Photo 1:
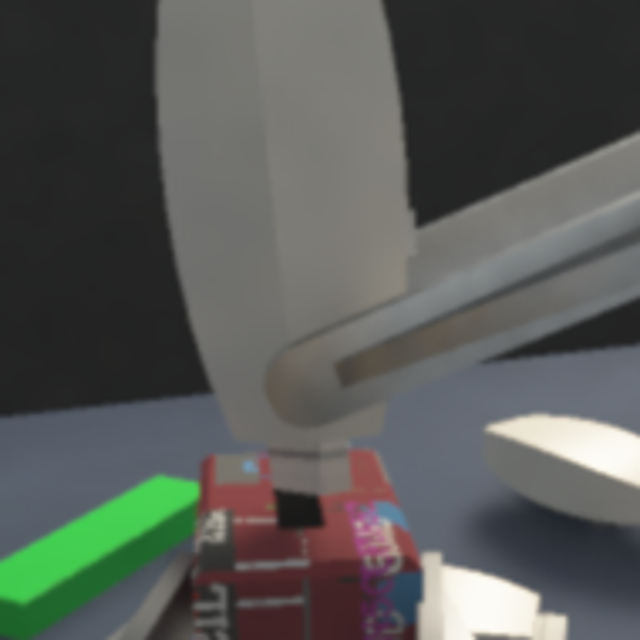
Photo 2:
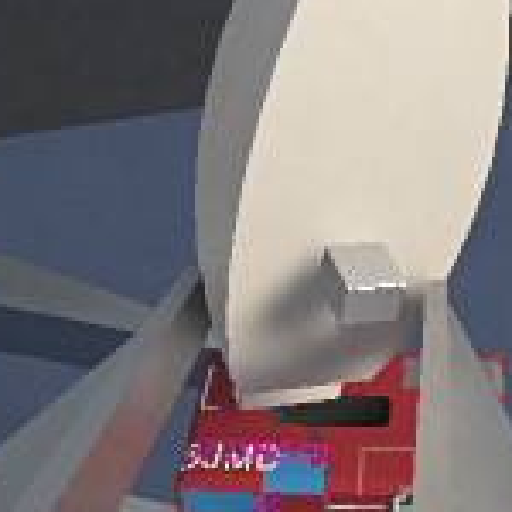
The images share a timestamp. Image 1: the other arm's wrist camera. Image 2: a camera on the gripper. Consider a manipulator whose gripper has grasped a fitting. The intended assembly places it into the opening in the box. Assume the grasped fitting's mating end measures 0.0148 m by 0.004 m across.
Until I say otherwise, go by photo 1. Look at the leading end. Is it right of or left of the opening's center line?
right
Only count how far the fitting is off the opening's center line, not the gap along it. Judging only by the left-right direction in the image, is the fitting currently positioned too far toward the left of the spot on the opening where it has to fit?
No
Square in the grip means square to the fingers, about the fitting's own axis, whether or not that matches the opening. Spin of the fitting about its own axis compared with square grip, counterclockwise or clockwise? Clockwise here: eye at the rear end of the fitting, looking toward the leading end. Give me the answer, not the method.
counterclockwise
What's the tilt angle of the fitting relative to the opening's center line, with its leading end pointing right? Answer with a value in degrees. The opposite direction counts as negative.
4
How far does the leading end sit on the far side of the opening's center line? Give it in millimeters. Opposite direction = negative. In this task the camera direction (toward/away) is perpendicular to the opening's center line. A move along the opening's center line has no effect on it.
-6.0
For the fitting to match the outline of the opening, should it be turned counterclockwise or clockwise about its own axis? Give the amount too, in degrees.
24 deg clockwise
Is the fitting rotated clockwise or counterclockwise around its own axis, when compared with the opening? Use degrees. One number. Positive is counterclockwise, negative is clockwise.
24
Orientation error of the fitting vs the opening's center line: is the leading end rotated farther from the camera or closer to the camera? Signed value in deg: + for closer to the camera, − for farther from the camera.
13
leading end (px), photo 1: (311, 489)
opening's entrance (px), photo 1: (298, 506)
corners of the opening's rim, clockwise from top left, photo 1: (272, 485), (317, 483), (327, 528), (277, 531)
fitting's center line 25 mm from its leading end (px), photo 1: (289, 286)
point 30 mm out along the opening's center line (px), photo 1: (292, 275)
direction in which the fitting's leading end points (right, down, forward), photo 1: [0.09, 0.99, 0.12]
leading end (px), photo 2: (285, 394)
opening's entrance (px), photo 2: (331, 410)
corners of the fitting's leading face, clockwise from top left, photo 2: (233, 390), (328, 379), (337, 398), (240, 410)
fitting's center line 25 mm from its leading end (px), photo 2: (319, 253)
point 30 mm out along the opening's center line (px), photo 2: (322, 247)
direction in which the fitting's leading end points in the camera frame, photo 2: [-0.24, 0.82, 0.52]
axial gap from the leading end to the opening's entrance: 4.4 mm
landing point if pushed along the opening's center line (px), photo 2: (287, 416)
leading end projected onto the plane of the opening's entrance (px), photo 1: (311, 522)
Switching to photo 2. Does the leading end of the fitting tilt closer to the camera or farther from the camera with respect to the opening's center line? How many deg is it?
2 deg closer
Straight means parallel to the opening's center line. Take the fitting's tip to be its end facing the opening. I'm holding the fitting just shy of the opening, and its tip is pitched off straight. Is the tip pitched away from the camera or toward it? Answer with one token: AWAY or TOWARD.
TOWARD
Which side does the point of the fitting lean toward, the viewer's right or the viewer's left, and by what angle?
The viewer's left, 13°
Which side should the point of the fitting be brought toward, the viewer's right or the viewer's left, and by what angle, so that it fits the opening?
The viewer's right, 13°
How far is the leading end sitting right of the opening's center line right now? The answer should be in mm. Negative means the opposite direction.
-6.2
